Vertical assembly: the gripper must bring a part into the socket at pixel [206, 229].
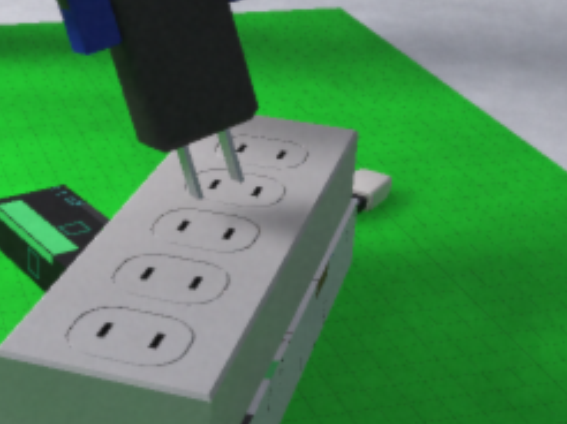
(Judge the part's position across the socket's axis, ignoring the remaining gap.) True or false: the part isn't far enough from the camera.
False
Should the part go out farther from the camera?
No
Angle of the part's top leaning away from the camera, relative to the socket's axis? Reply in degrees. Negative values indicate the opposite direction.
6.8
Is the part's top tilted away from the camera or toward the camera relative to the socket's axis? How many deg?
Away, 6.8°
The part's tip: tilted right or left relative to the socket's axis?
Right
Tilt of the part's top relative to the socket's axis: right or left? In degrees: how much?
Left, 18.9°
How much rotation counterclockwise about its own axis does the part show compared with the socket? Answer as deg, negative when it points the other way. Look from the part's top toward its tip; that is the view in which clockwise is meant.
41.7
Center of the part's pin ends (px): (217,189)
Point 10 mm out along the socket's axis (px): (207,195)
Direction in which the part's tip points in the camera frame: [0.28, 0.92, 0.29]
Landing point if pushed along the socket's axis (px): (216,210)
